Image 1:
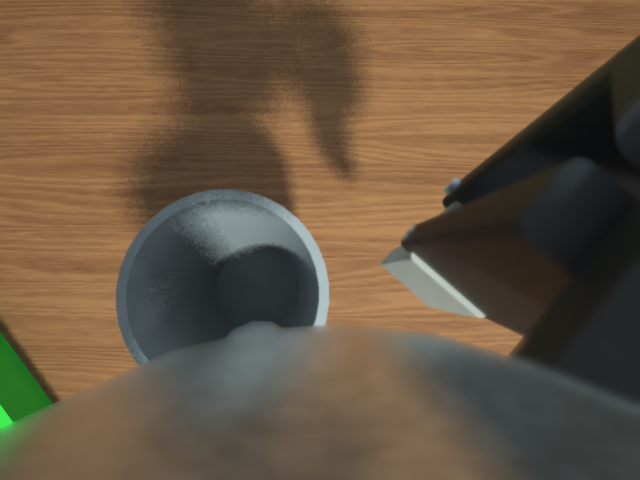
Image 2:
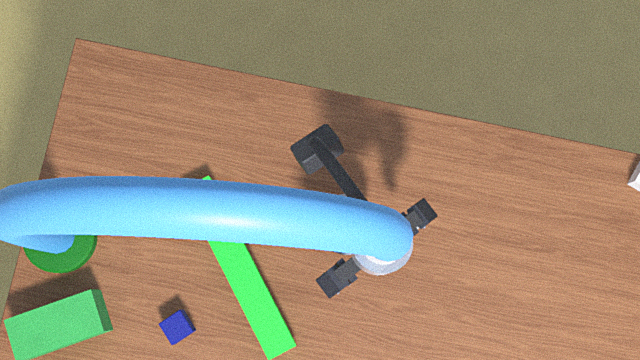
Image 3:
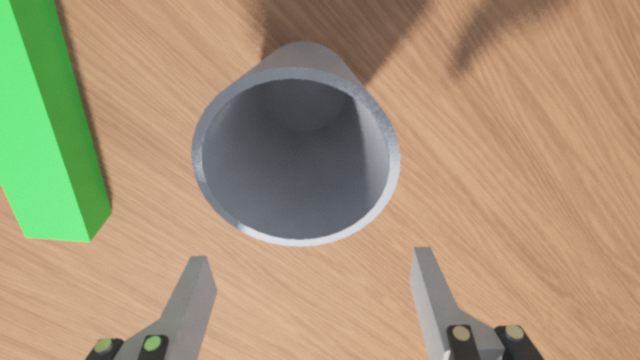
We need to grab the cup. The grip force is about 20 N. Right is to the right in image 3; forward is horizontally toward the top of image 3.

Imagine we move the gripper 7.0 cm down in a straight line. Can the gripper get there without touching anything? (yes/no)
yes
